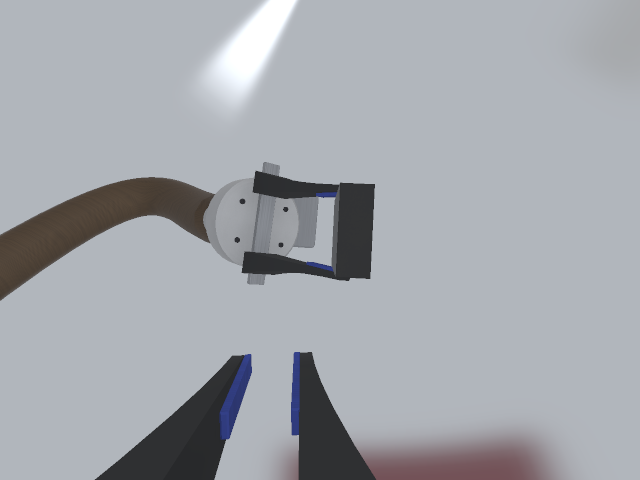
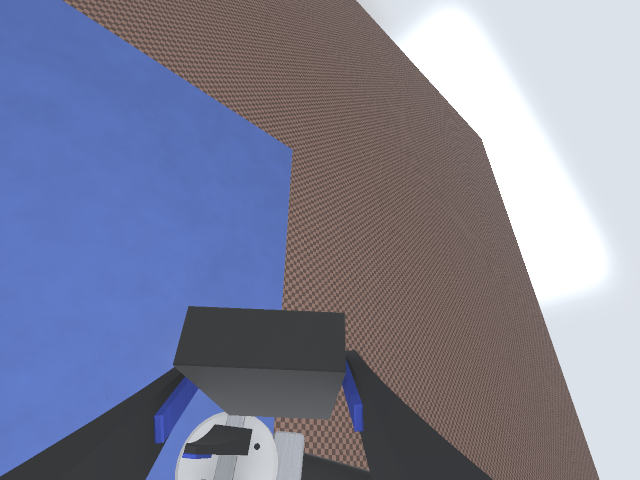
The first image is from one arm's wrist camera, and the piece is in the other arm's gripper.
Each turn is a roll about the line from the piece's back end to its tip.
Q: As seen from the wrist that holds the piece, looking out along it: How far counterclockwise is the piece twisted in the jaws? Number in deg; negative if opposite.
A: -5.0
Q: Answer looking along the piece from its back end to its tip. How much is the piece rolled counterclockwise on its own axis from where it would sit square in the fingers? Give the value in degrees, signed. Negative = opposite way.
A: -5.0
